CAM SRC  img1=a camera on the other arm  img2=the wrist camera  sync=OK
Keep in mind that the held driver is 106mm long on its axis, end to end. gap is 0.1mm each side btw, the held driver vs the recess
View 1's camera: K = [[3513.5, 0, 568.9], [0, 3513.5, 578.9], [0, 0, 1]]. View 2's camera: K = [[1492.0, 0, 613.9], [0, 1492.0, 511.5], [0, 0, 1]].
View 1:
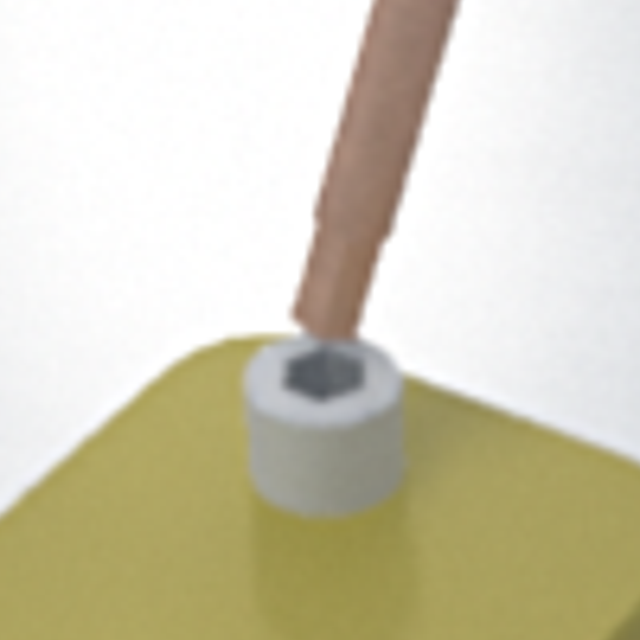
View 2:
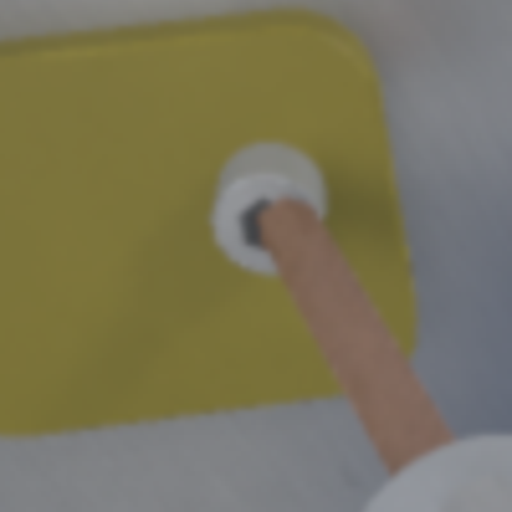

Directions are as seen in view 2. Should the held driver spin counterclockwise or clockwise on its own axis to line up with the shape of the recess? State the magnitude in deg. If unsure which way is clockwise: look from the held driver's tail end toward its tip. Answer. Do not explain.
4 degrees counterclockwise

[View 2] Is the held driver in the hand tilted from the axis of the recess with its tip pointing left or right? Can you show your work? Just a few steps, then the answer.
Tip at (285, 221)
50 mm back along its center line: (422, 457)
If it were straight, that would be at (265, 438)
The difference has a component of 160.2 px right
At about 9.82 px/mm, that's 160.2 / 9.82 = 16.3 mm
Its tail end leans asin(16.3 / 50) = 19° that way, so its tip points left
=> left

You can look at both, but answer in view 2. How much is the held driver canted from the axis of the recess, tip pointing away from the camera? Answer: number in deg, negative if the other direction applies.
-3

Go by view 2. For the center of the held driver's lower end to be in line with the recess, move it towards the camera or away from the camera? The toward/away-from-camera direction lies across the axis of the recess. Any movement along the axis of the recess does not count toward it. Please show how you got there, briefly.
View 2: tip at (285, 221), recess at (268, 226)
View 1: tip at (322, 324), recess at (324, 374)
Let g be the gap along the axis, d the offset away from view 2's camera, and s the offset to the right in view 2
s ≈ 2.1 mm
In view 2 it looks -0.9 mm out along the axis: 0.44 g + 0.9 d - 0.01 s = -0.9
In view 1 it looks 4.4 mm out along the axis: 0.79 g - 0.48 d + 0.38 s = 4.4
Solving: g = 3.1 mm, d = -2.5 mm
=> away

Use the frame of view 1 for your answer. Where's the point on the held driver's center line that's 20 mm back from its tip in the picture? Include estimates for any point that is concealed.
(380, 122)

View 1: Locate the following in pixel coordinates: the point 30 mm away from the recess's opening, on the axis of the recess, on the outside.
(312, 88)

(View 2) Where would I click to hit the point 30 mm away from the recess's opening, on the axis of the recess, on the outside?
(255, 342)

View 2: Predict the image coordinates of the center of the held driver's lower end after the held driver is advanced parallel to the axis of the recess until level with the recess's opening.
(286, 211)

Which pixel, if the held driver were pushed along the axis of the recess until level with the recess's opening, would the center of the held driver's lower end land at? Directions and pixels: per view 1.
(324, 352)
